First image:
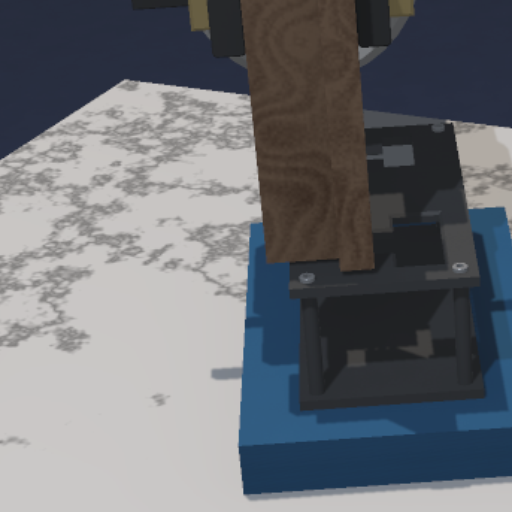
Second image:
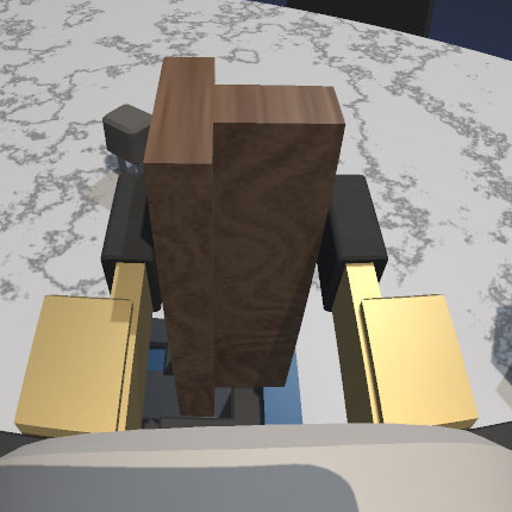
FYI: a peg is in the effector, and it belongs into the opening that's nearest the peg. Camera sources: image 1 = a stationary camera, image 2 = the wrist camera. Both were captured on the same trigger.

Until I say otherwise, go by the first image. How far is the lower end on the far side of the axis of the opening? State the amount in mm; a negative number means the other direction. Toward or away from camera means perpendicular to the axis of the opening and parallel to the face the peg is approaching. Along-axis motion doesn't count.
-8
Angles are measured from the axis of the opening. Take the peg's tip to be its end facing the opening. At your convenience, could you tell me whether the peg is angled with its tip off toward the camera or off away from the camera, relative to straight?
Toward
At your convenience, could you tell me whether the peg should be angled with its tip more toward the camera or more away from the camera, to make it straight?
Away
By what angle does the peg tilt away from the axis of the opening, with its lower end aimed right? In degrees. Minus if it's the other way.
0.3
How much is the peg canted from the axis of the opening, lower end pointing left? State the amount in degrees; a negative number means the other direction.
-0.3
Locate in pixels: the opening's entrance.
(382, 240)
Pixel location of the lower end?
(320, 252)
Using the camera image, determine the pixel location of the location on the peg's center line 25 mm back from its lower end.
(313, 175)
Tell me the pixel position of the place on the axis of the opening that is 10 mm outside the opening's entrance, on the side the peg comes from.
(380, 211)
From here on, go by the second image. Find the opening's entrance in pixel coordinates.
(172, 392)
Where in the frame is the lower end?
(233, 371)
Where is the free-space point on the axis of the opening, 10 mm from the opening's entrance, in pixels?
(169, 378)
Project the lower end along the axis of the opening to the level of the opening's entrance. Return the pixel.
(233, 372)
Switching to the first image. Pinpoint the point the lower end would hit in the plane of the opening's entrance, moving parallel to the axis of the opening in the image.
(320, 255)
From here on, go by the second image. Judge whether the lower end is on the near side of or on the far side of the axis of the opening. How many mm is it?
6 mm to the far side
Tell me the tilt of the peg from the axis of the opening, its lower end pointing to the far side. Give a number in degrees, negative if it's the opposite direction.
3.5
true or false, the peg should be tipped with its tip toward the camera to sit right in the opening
true
